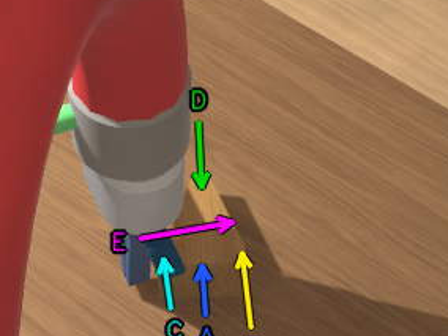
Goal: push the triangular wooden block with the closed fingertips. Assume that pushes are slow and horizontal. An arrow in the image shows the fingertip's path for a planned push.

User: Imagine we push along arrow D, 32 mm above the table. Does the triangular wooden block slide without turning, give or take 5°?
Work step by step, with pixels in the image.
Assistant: The push goes from (198, 122) to (201, 187).
In the image, it goes mostly down.
The center of mass is at (202, 244). Projected to the push's height, it's at (202, 233).
The push's line passes through the center of mass.
Pushing down, through the center of mass, slides it with almost no turn.
Answer: Yes
